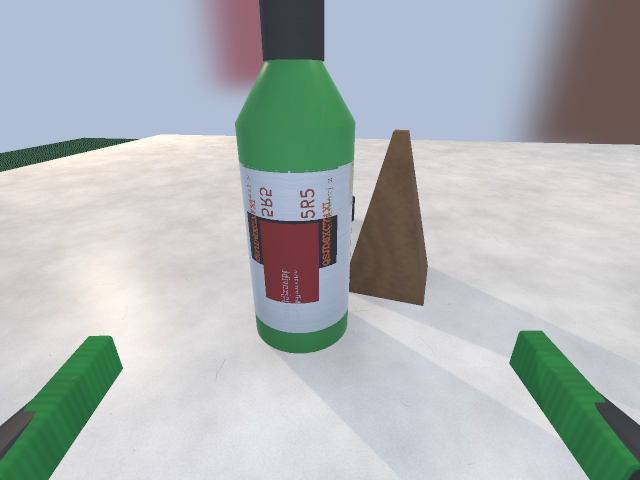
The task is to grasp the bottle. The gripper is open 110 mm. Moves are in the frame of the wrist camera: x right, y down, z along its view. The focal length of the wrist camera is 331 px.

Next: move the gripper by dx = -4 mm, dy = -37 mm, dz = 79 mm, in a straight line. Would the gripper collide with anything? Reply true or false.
false

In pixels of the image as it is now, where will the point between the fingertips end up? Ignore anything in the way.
(310, 226)

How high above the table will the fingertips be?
73 mm

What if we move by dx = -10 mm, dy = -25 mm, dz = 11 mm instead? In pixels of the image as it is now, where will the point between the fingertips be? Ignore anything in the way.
(284, 259)

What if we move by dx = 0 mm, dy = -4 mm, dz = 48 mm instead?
(318, 303)
